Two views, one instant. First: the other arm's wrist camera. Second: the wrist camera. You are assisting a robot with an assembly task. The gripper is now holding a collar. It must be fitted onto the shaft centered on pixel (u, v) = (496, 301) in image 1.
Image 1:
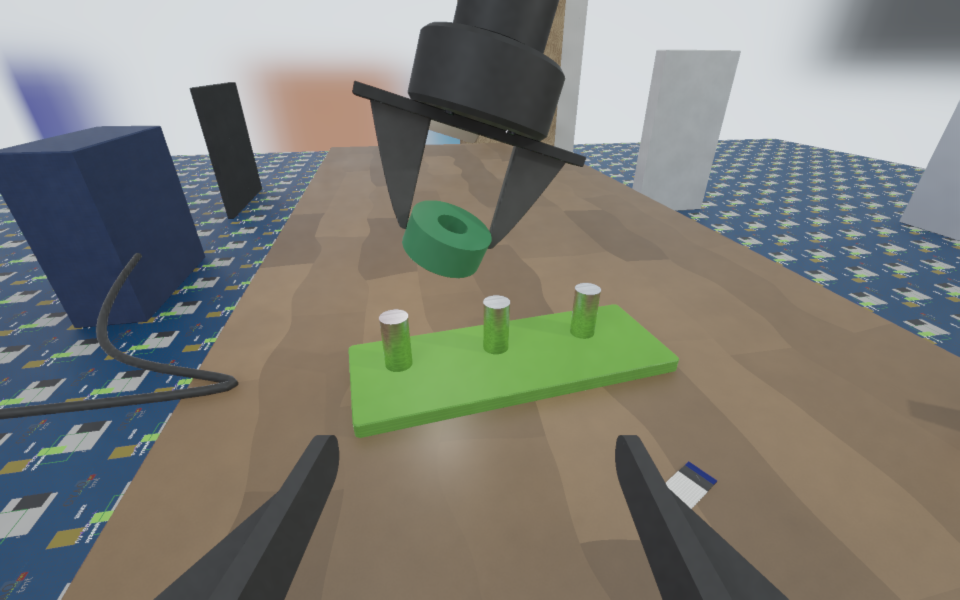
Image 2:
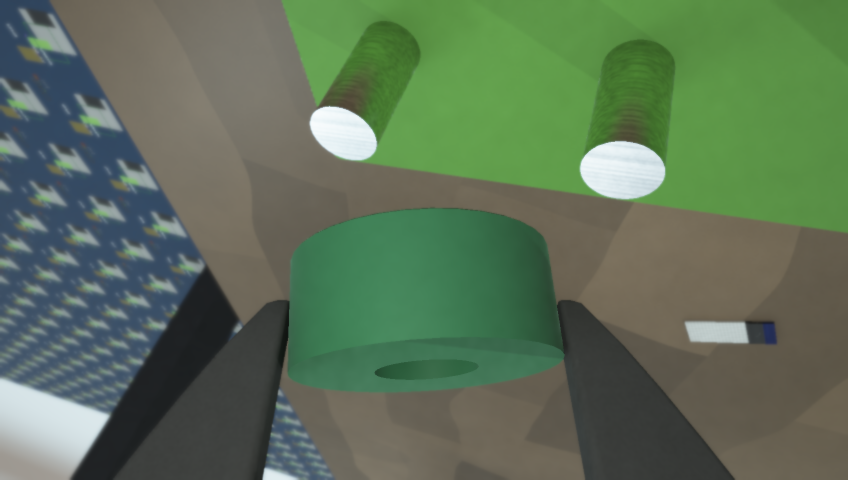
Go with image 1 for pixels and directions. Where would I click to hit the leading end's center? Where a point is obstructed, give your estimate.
[441, 252]
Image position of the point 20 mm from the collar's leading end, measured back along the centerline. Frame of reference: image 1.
[452, 224]
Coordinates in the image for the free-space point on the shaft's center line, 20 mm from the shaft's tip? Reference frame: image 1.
[497, 274]
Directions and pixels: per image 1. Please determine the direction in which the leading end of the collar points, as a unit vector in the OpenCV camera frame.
[-0.39, 0.71, 0.58]
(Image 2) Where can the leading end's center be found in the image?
[419, 263]
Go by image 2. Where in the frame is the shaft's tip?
[621, 171]
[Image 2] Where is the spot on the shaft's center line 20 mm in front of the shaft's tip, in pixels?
[610, 242]
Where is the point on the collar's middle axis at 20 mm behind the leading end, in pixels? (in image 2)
[426, 367]
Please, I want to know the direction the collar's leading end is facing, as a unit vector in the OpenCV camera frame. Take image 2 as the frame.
[-0.06, -0.92, 0.39]
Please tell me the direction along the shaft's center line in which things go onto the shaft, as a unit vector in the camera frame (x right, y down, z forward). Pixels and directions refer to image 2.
[0.30, -0.78, 0.55]
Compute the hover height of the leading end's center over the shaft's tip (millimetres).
37 mm
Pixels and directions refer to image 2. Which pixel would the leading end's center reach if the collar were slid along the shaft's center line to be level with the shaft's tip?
[468, 134]
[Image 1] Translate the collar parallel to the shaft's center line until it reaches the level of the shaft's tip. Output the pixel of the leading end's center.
[443, 305]
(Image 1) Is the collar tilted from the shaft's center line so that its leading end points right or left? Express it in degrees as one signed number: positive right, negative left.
-22.2
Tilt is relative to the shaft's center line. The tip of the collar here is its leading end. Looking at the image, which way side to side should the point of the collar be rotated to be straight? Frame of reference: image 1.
Right
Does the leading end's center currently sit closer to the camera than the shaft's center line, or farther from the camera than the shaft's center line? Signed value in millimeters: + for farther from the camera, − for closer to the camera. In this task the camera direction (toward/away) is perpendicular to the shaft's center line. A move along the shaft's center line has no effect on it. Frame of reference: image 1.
-4
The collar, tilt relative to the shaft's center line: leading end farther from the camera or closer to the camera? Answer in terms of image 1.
farther
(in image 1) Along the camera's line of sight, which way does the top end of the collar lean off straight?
Toward the camera
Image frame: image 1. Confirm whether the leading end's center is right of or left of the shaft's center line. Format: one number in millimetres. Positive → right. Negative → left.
-34
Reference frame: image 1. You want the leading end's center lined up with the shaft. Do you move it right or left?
right
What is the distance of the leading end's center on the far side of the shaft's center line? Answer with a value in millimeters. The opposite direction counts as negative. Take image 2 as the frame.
-1
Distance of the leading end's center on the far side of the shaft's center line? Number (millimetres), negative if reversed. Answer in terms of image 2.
-1
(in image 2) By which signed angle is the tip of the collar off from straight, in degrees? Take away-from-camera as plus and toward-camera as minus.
-12.9°
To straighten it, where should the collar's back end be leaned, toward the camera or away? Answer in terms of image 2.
It should be leaned toward the camera.
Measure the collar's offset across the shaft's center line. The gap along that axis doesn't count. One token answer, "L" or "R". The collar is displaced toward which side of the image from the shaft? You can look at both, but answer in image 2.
L
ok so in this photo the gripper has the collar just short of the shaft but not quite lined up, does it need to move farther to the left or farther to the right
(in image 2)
farther to the right
